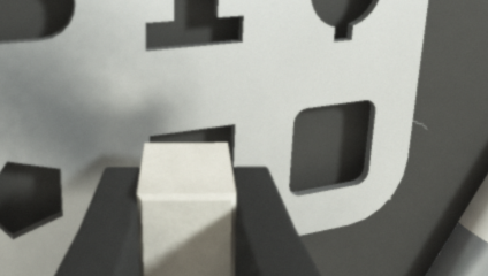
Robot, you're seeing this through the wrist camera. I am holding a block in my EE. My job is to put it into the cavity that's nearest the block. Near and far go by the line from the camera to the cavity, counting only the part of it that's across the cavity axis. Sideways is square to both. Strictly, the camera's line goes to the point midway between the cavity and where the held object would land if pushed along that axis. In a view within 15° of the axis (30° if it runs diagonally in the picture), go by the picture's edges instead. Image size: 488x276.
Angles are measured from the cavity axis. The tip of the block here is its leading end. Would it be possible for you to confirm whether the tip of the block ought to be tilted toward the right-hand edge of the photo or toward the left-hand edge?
It ought to be tilted toward the left-hand edge.
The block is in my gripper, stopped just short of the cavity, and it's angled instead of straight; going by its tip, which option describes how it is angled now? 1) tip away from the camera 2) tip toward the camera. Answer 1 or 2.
1
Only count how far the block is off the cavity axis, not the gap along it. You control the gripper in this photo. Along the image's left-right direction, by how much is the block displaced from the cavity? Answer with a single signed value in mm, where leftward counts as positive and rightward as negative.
+2.0 mm
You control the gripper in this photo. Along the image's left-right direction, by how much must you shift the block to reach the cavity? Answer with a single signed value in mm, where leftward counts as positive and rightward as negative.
-2.0 mm
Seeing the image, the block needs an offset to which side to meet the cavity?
The right
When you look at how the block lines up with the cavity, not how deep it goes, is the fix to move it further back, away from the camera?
Yes
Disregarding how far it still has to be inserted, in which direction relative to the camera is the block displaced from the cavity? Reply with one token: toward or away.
toward
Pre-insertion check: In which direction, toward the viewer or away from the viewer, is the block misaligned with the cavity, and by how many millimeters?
Toward the viewer, 7.9 mm
